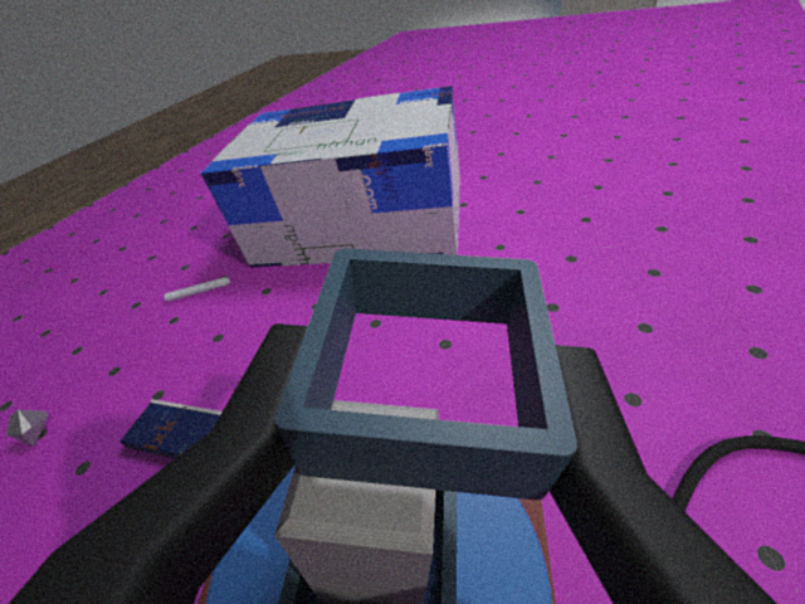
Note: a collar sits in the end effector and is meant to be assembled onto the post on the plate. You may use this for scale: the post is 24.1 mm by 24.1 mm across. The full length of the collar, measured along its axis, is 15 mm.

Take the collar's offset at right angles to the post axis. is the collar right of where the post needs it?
yes

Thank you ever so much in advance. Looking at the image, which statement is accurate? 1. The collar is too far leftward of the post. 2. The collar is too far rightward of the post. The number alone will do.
2

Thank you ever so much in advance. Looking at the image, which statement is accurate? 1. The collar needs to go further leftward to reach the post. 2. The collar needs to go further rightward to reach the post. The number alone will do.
1

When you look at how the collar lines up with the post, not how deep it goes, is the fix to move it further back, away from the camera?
No

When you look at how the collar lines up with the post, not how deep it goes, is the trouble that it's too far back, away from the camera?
Yes

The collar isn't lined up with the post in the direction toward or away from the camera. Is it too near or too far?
Too far
